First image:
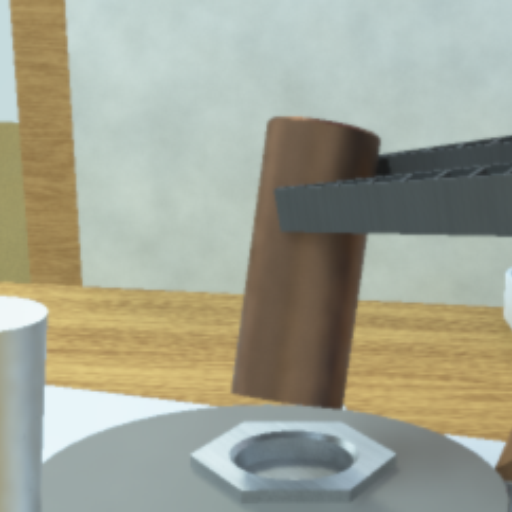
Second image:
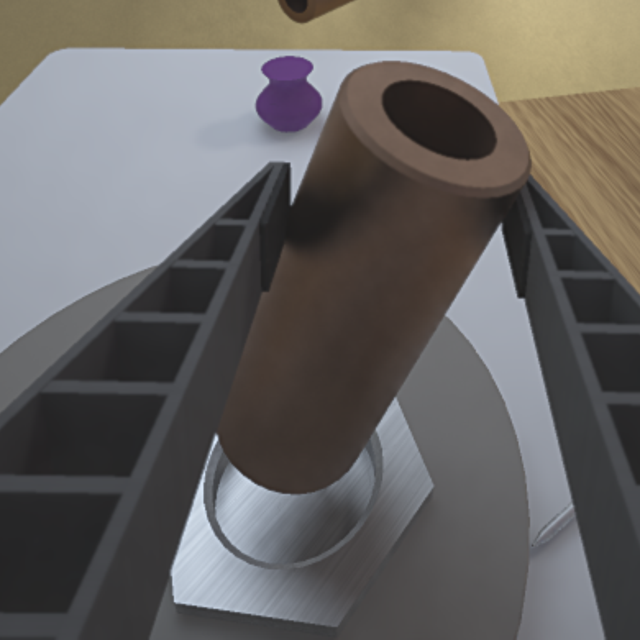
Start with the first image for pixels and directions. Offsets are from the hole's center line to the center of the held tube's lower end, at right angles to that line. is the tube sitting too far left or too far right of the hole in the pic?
too far left
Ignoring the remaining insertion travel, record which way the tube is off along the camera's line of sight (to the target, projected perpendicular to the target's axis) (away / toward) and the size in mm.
Away, 1 mm
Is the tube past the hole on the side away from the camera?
Yes
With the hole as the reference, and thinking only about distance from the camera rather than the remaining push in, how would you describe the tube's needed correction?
Closer to the camera
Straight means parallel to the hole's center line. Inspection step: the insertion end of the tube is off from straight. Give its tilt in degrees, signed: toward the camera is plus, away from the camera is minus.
17.8°
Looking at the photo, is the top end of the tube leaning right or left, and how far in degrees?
Right, 7.9°
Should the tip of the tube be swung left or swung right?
It should be swung right.
